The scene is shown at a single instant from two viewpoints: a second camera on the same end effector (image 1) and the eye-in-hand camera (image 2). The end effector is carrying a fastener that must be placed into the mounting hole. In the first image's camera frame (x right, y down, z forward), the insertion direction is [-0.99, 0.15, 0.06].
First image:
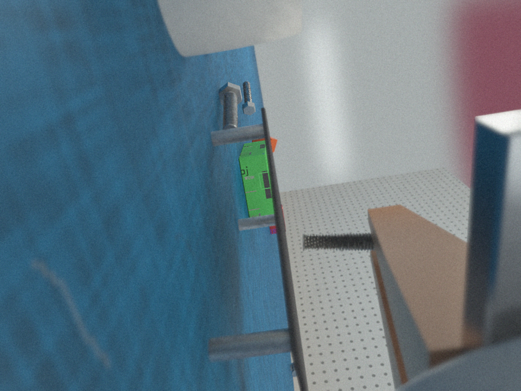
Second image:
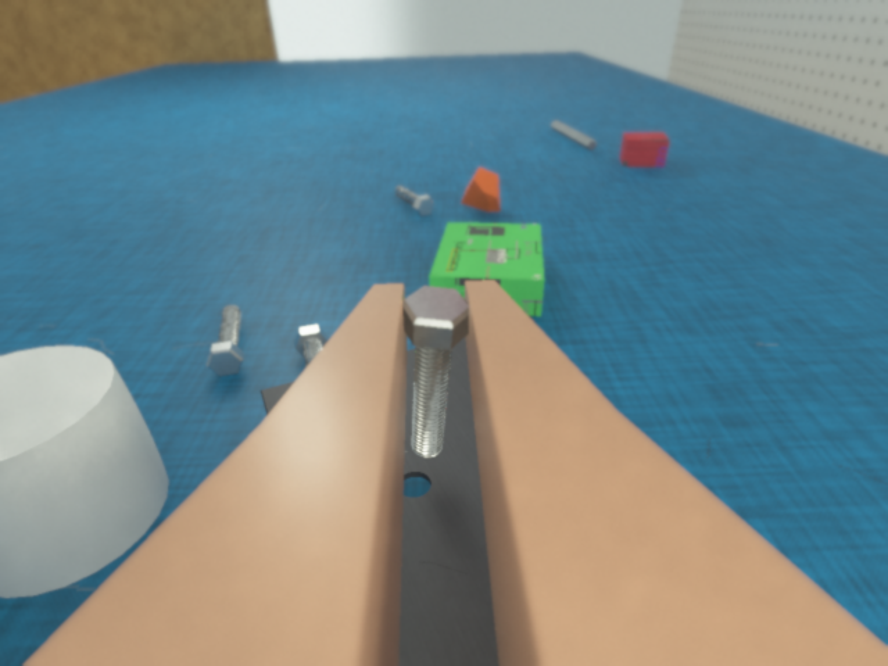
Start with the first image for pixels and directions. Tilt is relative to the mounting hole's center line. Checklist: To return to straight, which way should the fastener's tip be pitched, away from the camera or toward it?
The tip should be pitched 3° toward the camera.
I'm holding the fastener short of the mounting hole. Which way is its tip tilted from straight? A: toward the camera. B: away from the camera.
B
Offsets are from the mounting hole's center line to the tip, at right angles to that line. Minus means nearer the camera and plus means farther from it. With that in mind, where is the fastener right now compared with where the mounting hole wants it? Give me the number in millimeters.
+5 mm
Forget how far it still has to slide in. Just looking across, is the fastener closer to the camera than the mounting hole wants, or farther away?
farther away
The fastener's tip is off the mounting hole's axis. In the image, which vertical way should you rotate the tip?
Down
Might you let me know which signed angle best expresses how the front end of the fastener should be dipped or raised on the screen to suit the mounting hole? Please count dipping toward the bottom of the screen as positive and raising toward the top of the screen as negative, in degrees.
+8°
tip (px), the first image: (303, 242)
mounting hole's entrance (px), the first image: (285, 244)
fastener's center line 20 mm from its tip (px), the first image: (366, 241)
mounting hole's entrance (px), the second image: (414, 484)
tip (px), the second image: (427, 445)
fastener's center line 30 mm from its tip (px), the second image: (436, 317)
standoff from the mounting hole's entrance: 6 mm
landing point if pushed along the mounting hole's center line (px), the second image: (428, 466)
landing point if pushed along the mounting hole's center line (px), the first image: (285, 244)
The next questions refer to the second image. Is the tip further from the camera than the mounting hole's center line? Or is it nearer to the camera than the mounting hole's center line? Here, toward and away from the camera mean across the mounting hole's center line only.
further
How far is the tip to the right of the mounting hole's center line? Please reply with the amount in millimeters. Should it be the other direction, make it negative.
3
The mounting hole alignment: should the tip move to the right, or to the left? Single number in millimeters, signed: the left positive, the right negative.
3
